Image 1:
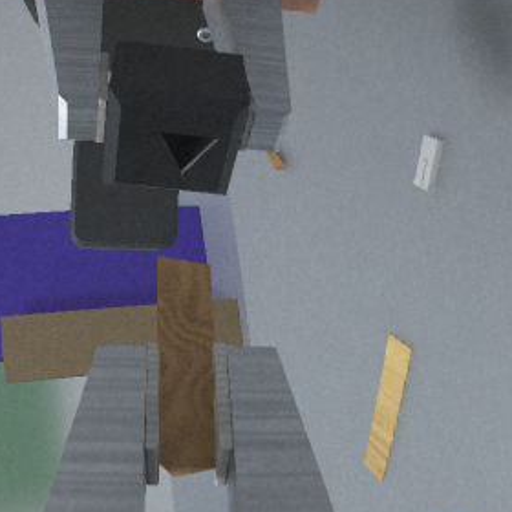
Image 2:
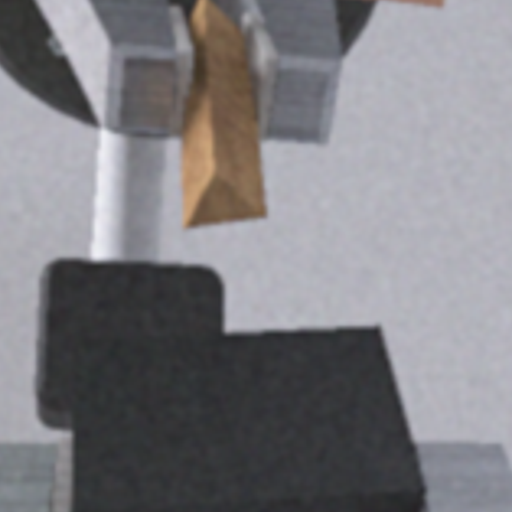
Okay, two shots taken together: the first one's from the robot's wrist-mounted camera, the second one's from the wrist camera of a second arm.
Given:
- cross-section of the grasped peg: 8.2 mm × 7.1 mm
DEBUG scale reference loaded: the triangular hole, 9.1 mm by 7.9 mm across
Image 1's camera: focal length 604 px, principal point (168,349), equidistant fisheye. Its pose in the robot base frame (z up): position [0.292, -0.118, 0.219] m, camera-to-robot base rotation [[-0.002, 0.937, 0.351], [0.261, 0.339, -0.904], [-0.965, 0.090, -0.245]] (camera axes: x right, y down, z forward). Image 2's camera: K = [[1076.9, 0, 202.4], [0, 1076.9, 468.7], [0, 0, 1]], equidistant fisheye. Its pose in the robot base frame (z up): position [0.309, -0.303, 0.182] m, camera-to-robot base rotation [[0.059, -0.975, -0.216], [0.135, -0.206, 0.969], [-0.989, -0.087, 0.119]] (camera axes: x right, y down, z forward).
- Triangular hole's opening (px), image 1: (185,148)
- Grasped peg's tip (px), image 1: (178,268)
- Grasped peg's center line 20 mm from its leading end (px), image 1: (182,395)
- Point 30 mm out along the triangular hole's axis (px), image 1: (187,288)
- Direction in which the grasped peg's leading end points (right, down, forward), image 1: [-0.02, -0.91, 0.42]
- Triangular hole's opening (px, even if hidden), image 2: (250,415)
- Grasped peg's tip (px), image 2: (221,207)
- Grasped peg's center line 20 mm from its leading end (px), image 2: (213,79)
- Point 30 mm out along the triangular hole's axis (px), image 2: (217,204)
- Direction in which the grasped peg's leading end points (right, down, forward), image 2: [0.03, 0.84, -0.53]
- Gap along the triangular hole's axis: 22 mm
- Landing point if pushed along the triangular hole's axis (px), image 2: (246,369)
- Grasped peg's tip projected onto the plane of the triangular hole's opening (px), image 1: (178,172)

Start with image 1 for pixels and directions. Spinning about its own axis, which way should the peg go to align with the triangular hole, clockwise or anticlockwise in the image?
It should go anticlockwise.

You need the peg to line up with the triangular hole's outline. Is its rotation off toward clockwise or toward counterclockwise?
It's off toward clockwise.

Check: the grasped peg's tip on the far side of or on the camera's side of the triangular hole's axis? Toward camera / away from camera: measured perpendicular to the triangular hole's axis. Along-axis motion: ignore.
Far side

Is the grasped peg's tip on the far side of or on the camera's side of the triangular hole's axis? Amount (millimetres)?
5 mm to the far side

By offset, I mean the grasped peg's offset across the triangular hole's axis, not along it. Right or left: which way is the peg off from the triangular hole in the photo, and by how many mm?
Left, 1 mm

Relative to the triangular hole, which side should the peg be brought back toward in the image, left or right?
Right

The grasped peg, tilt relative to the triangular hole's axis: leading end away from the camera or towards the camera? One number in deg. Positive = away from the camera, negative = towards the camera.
-9

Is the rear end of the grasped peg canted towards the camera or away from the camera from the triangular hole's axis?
Away

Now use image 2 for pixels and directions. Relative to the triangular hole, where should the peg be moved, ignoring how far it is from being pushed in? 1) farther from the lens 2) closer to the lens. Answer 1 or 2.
1

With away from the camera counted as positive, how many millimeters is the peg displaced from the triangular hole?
-5 mm
